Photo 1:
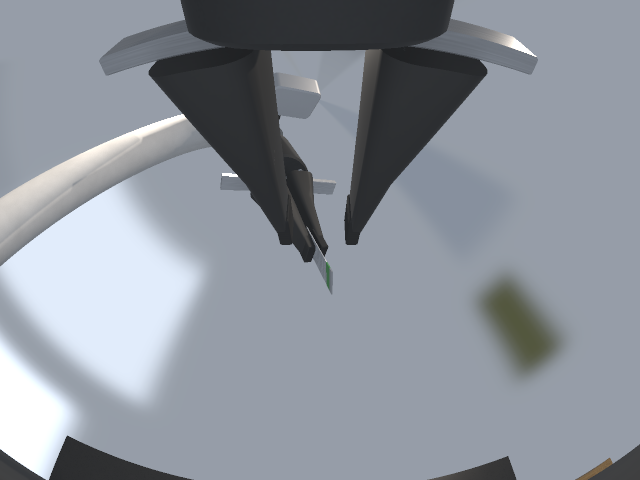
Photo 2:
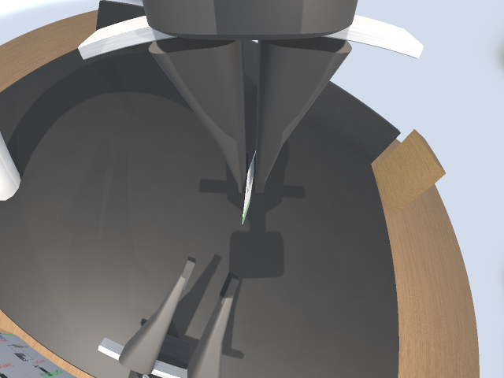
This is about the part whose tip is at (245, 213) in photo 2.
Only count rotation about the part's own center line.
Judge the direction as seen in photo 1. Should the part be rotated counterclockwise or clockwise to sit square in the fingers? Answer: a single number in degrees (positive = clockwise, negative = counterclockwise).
14
